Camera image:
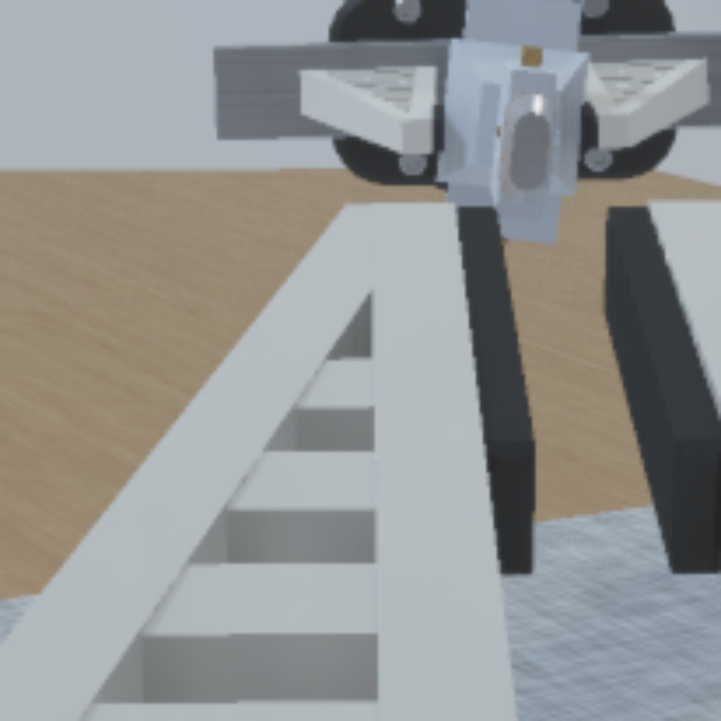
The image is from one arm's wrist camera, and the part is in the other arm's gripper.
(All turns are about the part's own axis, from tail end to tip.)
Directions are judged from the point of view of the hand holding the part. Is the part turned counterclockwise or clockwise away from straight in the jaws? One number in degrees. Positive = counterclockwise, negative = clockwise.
+8
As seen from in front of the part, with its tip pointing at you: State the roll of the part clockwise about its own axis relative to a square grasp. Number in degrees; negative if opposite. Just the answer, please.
+8
